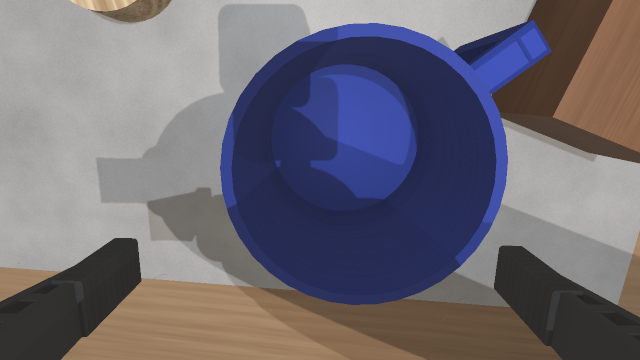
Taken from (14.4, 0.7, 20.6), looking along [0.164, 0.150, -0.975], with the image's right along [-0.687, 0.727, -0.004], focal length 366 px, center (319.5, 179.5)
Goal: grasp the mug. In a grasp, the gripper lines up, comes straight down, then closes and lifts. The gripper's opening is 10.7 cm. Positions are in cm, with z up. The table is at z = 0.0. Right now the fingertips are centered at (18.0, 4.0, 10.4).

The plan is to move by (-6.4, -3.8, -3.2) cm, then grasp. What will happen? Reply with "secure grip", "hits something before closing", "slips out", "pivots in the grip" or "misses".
hits something before closing

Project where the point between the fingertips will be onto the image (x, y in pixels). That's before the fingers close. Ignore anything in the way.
(364, 26)

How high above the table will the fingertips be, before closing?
7.2 cm

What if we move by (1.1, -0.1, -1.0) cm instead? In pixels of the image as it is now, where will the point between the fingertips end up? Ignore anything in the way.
(291, 271)

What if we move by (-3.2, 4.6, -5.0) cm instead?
(445, 229)
